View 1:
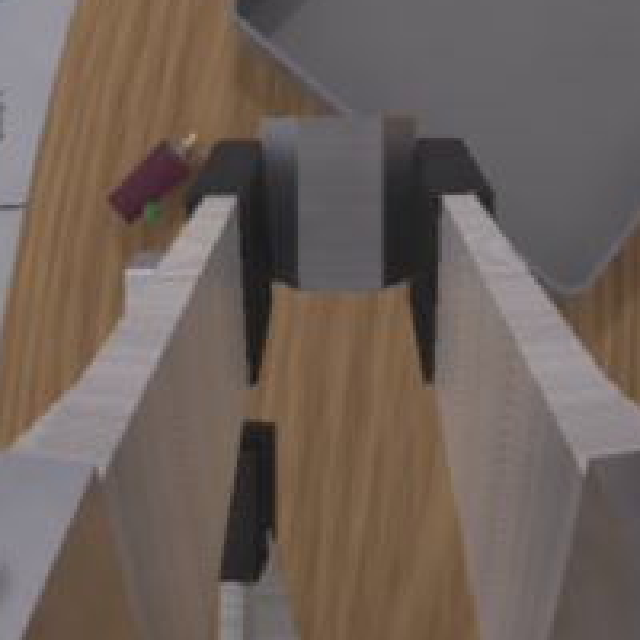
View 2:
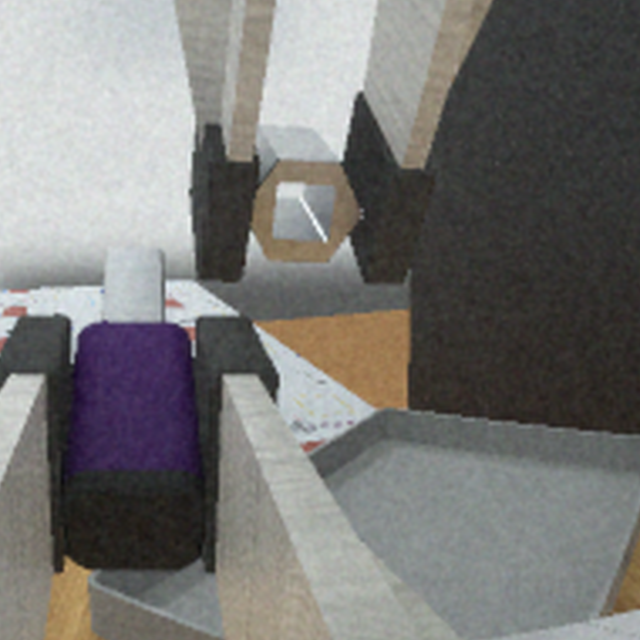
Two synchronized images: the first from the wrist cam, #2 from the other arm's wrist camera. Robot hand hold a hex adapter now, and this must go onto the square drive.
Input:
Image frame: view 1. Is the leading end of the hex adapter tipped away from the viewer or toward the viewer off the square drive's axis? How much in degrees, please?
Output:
toward, 10.3°
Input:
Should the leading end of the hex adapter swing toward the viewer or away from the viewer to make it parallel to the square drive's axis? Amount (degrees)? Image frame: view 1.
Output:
away, 10.3°
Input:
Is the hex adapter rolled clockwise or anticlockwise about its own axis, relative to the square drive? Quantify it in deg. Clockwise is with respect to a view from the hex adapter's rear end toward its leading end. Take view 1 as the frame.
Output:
anticlockwise, 2.4°
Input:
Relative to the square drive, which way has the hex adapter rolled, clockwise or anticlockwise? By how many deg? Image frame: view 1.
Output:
anticlockwise, 2.4°
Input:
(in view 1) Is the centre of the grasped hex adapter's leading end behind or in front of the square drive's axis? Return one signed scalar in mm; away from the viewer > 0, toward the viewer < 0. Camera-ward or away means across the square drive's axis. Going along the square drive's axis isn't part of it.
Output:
-15
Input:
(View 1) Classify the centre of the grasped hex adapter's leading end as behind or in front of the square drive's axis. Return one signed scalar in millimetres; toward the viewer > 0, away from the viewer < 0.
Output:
15
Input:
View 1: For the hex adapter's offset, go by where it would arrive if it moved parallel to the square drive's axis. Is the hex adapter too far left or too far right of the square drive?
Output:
right
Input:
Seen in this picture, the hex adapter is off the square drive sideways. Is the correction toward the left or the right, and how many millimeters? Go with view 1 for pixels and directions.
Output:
Toward the left, 26 mm
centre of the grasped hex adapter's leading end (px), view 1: (340, 278)
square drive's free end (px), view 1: (159, 260)
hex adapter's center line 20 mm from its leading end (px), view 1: (338, 134)
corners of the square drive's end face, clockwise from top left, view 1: (141, 251), (190, 253), (178, 270), (127, 268)
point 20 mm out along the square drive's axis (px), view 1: (152, 134)
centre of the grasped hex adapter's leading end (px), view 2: (303, 212)
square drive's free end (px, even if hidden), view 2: (133, 268)
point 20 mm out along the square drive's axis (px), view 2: (133, 208)
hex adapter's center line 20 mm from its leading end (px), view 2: (282, 175)
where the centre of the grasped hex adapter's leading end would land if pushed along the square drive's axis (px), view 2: (305, 218)
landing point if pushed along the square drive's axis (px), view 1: (340, 290)
